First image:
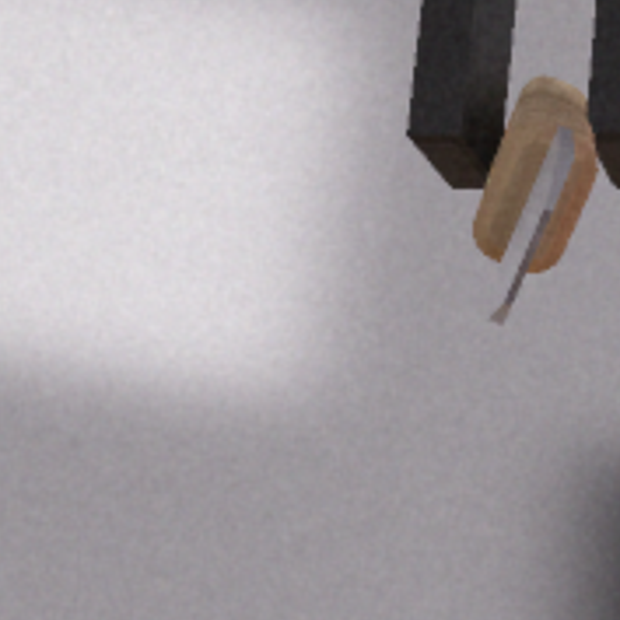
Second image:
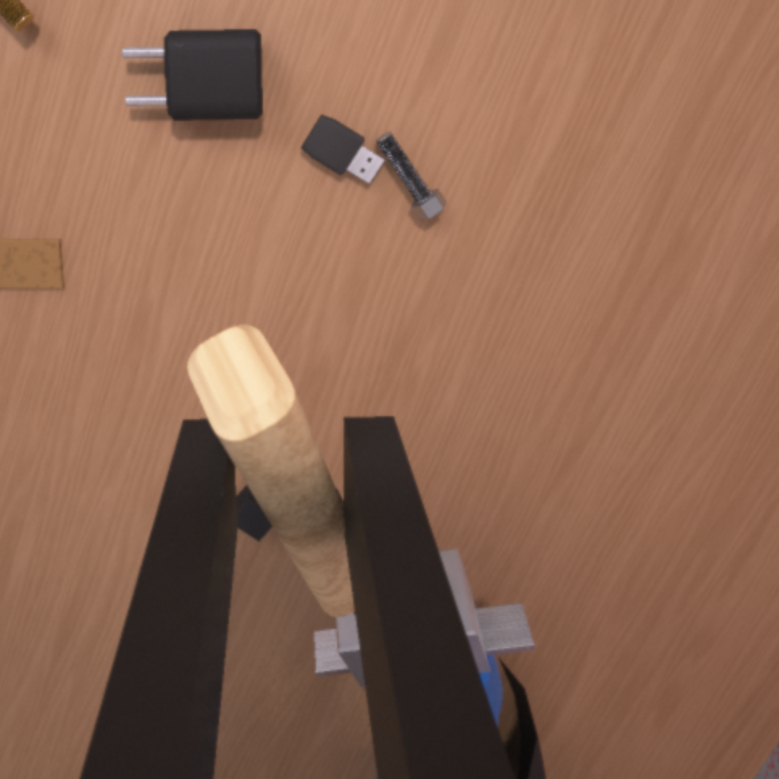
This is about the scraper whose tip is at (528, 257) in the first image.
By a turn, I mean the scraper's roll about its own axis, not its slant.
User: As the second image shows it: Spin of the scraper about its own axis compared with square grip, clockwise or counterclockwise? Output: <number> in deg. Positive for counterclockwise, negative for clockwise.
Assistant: +25

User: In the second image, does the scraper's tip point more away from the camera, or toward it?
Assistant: Away
